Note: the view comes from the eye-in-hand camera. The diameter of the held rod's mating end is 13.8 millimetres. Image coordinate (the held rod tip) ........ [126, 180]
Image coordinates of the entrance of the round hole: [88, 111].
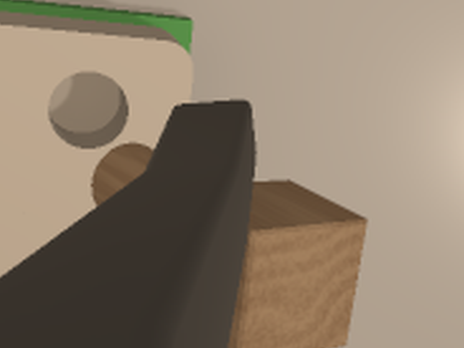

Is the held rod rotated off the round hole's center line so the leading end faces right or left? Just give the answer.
left
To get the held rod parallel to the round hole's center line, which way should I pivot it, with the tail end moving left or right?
left
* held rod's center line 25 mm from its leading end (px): [201, 228]
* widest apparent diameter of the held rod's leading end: 70 px
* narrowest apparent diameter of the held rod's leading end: 60 px
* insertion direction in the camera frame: [-0.31, -0.46, 0.83]
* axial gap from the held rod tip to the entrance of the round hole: 45 mm
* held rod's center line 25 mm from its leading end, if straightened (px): [153, 240]
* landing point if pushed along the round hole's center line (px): [91, 105]
